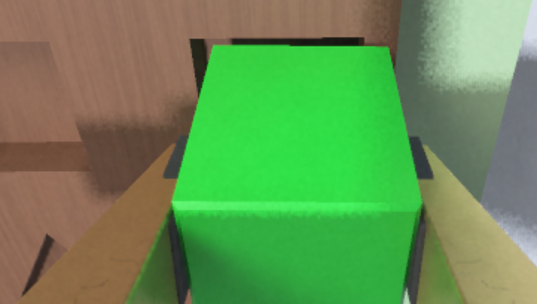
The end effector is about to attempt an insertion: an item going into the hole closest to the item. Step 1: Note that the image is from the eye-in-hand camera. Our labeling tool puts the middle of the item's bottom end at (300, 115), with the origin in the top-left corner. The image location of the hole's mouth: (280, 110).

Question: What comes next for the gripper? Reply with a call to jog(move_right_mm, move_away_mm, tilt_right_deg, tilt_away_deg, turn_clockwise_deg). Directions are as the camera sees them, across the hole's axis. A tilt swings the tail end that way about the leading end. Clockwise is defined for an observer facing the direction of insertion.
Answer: jog(-4.7, 0.3, 0, 0, -1)
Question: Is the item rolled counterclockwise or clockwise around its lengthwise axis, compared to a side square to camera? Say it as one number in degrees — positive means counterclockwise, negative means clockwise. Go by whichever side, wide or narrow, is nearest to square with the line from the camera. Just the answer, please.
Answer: 1
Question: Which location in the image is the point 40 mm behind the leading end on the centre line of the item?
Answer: (298, 251)
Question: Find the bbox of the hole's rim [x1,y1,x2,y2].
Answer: [189, 37, 364, 171]
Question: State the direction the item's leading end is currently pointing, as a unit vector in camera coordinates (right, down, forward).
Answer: [0.00, -0.64, 0.77]
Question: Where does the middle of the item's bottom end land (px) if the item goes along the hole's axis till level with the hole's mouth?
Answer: (300, 109)
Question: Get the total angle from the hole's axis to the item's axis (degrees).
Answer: 0°
